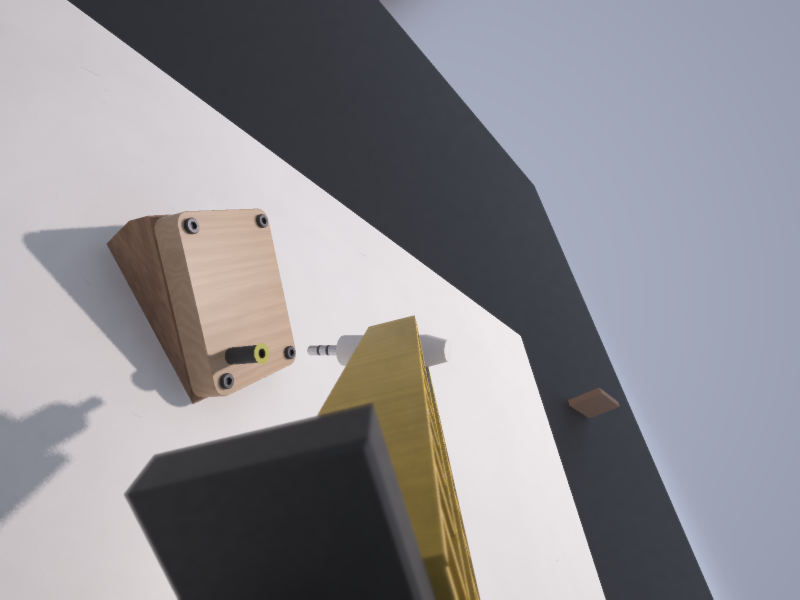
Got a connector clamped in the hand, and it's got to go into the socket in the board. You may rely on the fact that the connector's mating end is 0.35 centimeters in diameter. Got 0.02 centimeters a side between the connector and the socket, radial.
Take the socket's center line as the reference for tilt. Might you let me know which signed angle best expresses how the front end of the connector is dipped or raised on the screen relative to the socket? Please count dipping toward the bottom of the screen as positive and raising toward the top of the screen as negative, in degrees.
-4°

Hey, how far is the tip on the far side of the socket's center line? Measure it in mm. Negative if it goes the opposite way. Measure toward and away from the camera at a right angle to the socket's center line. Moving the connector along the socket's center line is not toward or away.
-1

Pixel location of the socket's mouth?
[261, 353]

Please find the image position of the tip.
[309, 350]

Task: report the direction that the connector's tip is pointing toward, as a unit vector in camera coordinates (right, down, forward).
[-0.91, 0.04, 0.42]

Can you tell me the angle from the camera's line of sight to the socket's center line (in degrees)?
49 degrees

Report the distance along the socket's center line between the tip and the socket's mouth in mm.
22 mm

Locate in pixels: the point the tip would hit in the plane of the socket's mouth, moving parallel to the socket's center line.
[261, 354]

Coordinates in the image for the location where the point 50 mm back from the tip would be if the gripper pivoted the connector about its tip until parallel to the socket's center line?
[443, 339]
